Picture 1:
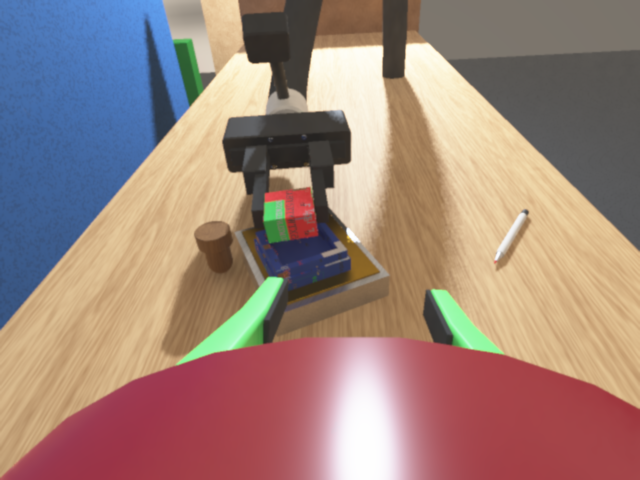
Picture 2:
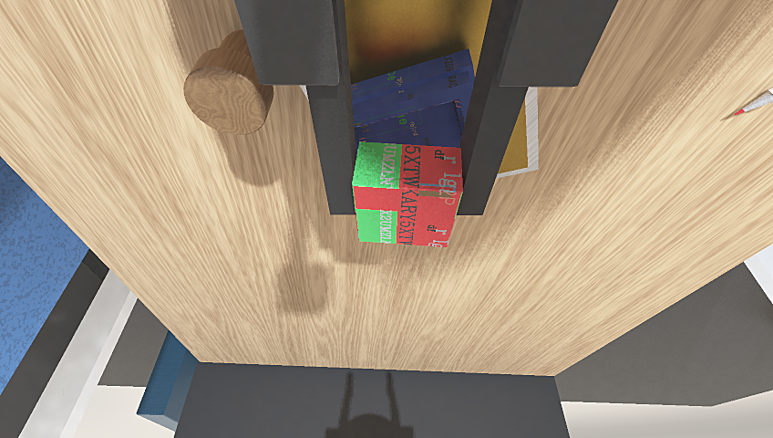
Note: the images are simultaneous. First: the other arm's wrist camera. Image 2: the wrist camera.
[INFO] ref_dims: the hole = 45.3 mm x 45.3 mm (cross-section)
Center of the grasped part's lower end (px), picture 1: (292, 224)
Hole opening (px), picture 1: (299, 240)
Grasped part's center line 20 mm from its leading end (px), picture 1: (288, 204)
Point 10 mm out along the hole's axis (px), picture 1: (298, 231)
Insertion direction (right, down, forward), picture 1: [0.05, 0.81, 0.59]
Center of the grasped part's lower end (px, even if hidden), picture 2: (407, 177)
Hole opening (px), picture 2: (414, 157)
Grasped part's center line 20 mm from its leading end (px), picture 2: (404, 216)
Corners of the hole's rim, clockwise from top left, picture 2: (349, 131), (455, 103), (472, 180), (383, 199)
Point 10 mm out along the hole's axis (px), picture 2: (415, 173)
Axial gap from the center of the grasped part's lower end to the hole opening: 15.1 mm
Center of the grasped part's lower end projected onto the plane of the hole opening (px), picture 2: (406, 153)
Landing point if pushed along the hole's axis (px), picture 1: (294, 239)

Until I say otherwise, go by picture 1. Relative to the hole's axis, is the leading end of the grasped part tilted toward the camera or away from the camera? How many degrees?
Away, 4°

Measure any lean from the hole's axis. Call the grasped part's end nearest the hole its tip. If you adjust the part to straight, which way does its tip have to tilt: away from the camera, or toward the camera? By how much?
Toward the camera, 4 degrees

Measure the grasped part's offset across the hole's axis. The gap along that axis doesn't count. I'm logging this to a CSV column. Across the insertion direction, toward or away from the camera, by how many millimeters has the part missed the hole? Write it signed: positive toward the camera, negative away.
-2.8

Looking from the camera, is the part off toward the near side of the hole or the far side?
Far side

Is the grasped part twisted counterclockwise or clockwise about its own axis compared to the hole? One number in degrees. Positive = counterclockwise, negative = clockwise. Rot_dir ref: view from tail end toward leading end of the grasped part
-19

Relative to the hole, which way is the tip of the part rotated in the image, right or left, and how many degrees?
Right, 4 degrees

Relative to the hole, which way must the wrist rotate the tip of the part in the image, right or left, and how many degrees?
Left, 4 degrees

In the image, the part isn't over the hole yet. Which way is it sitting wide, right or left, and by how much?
Left, 3.8 mm

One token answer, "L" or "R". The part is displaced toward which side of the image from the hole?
L
